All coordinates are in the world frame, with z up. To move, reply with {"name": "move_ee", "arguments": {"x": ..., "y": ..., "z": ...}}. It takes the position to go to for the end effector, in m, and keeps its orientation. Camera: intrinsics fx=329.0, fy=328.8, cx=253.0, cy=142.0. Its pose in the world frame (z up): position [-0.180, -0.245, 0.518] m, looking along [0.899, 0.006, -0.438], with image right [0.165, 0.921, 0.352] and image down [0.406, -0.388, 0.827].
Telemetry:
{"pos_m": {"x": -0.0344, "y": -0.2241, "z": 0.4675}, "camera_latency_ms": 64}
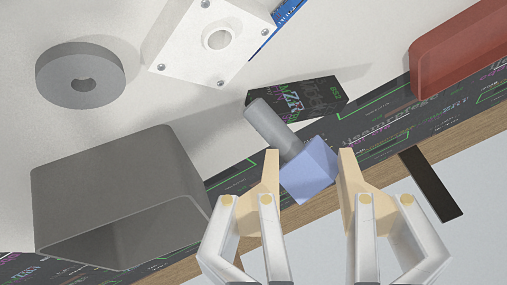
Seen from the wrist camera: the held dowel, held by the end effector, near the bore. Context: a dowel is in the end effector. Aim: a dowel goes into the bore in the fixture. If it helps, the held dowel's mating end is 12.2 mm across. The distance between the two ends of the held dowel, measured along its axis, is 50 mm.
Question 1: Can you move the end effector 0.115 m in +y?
{"name": "move_ee", "arguments": {"x": -0.0344, "y": -0.1091, "z": 0.4675}}
